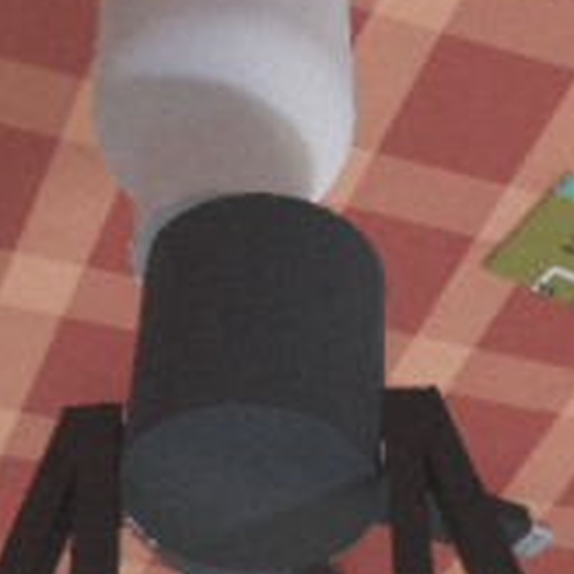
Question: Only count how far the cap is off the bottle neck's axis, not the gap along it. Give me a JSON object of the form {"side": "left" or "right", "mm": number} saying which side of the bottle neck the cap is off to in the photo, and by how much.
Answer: {"side": "right", "mm": 4}

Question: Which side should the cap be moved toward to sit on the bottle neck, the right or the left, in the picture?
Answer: left

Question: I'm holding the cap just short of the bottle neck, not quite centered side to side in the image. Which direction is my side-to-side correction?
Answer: Leftward.

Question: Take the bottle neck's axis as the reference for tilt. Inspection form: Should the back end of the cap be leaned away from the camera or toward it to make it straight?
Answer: The back end should be leaned 4° toward the camera.

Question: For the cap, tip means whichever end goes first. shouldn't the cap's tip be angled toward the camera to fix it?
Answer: no

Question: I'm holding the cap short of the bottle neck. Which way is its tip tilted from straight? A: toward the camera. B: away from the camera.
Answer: A

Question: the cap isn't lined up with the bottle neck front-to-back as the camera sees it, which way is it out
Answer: forward, toward the camera

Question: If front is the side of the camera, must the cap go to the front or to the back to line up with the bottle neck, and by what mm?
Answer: To the back, 3 mm.

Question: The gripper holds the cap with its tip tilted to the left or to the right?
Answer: The tip is tilted to the right.
